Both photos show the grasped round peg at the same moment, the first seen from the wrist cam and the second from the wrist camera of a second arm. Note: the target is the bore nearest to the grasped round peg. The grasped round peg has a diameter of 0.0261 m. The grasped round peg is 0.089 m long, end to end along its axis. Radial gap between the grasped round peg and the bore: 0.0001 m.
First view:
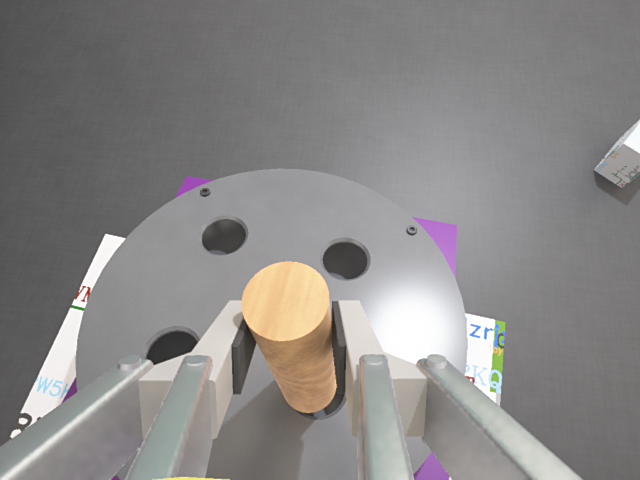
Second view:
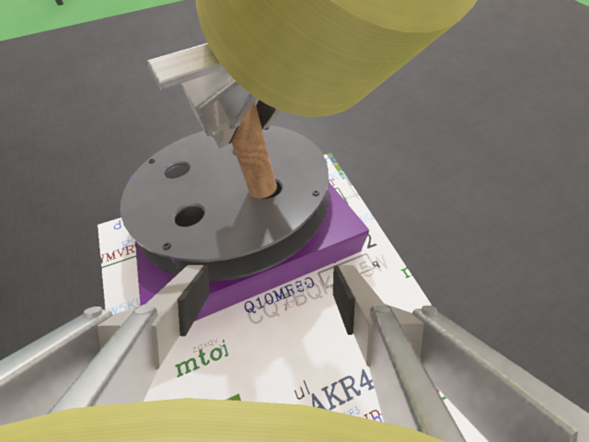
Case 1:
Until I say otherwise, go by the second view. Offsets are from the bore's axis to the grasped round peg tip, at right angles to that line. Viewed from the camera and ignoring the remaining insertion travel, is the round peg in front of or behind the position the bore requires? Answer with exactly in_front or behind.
in_front

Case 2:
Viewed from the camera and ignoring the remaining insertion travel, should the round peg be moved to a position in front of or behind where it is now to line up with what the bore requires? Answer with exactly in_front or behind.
behind

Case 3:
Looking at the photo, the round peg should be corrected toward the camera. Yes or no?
No

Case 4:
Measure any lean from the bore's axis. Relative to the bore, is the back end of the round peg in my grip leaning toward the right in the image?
No

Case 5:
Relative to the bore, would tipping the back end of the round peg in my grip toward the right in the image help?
Yes

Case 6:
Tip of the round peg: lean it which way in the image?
Left

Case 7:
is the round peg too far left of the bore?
yes

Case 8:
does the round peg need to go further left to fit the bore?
no
